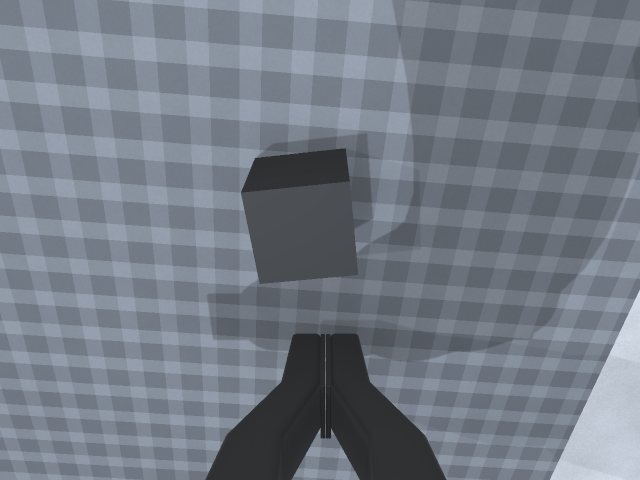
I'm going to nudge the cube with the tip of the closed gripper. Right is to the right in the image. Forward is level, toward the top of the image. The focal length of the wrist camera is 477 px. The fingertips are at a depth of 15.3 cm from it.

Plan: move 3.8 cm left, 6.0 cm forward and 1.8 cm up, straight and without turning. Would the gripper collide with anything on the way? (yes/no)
yes

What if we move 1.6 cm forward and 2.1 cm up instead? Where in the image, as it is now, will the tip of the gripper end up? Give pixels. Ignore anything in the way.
[325, 366]

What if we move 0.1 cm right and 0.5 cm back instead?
[327, 370]

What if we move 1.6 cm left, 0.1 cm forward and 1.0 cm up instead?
[271, 380]

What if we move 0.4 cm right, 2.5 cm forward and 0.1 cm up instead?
[340, 296]
